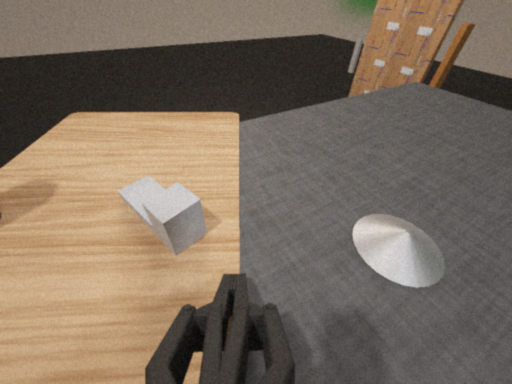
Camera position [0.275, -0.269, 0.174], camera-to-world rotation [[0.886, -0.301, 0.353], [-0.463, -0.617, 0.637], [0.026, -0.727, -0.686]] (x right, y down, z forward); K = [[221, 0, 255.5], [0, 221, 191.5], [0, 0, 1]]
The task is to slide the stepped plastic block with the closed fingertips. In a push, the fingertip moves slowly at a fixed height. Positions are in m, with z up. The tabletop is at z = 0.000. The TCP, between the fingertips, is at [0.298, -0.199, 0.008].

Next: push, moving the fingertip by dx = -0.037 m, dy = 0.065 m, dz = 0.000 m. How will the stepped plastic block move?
It slides, and turns clockwise by about 15° (seen from above).

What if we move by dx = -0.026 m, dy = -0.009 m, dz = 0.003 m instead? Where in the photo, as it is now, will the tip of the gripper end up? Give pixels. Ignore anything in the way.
[204, 313]

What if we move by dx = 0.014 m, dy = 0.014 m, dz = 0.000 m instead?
[243, 263]

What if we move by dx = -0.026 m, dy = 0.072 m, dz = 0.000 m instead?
[176, 229]
